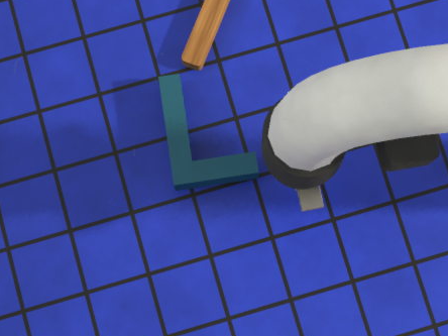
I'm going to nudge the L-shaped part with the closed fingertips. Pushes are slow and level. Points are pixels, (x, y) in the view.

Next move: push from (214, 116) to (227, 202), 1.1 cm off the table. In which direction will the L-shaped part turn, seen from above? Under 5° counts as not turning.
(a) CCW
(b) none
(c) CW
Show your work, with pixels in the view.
In the view, it goes mostly down.
The center of mass is at (194, 145).
The push's line passes right of the center of mass.
Pushing down, right of the center of mass, turns it clockwise.
Answer: c
